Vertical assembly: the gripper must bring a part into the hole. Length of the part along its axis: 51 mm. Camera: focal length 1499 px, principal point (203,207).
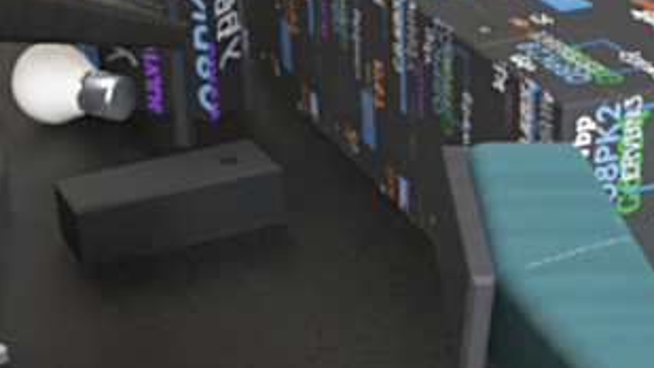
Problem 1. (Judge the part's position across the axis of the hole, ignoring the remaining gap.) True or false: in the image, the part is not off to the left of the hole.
False

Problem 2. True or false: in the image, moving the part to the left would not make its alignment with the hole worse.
False

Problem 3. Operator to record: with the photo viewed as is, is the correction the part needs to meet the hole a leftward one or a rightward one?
Rightward

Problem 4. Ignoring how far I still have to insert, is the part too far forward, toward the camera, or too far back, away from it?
It's too far forward.
